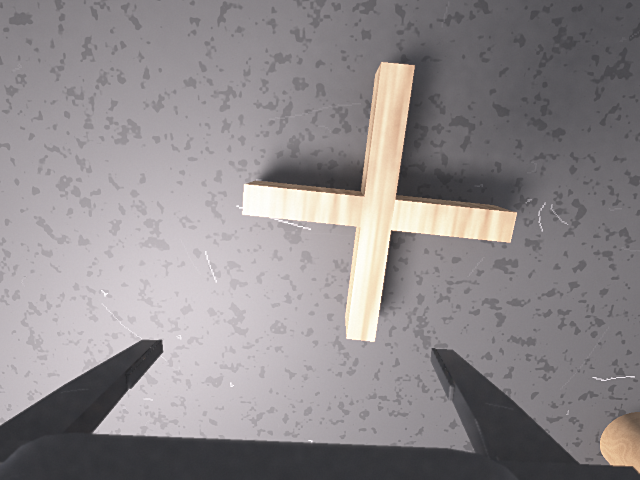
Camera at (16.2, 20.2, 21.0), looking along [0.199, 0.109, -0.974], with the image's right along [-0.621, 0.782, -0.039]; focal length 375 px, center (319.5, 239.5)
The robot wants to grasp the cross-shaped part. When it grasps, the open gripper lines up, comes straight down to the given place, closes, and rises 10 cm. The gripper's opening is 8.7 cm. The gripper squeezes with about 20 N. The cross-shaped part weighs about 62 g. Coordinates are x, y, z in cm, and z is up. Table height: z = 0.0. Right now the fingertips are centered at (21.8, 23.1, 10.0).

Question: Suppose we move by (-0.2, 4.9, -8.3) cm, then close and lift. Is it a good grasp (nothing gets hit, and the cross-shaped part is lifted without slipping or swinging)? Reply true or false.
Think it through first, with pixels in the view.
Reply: Open fingertips: (304, 320) and (462, 325)
Their height above the table: 1.7 cm
Way in: clear.
The fingers overlap it by 1.0 cm from their tips.
Width at the pads: 1.4 cm
Once gripped, the pads press on it head-on.
Weight: about 62 g
Center of mass: (374, 209), 6.3 cm horizontally from the middle of where it's gripped
The pads can hold that.
Answer: true
